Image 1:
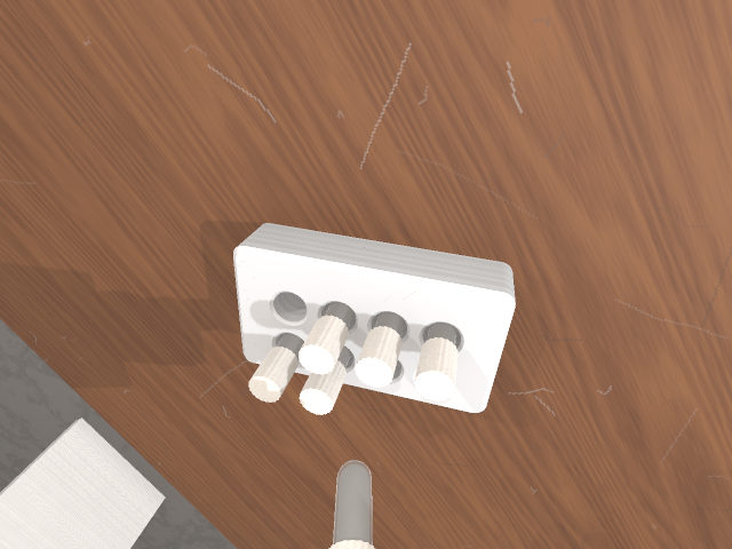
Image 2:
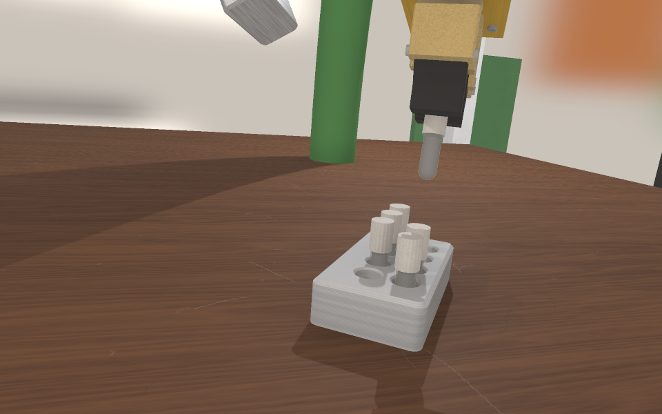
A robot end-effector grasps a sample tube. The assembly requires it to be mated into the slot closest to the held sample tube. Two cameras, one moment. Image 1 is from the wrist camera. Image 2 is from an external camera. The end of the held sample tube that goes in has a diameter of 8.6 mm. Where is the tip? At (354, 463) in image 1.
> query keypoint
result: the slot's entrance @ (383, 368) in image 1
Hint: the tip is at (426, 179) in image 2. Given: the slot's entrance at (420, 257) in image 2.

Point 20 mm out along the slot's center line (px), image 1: (369, 413)
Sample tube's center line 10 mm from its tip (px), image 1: (353, 501)
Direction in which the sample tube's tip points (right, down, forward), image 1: [0.00, -0.51, 0.86]
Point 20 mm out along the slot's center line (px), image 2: (425, 218)
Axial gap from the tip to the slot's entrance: 0.0389 m
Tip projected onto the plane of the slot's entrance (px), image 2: (416, 256)
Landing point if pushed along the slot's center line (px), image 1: (385, 364)
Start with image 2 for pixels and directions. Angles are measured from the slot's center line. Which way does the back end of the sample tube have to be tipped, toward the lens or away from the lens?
Toward the lens
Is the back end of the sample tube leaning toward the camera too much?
No
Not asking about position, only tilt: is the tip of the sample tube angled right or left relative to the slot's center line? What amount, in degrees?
2 deg left
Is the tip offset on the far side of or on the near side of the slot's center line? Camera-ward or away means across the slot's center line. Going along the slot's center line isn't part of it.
Far side
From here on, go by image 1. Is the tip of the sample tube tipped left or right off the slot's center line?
Left
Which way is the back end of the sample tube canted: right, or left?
It's canted right.
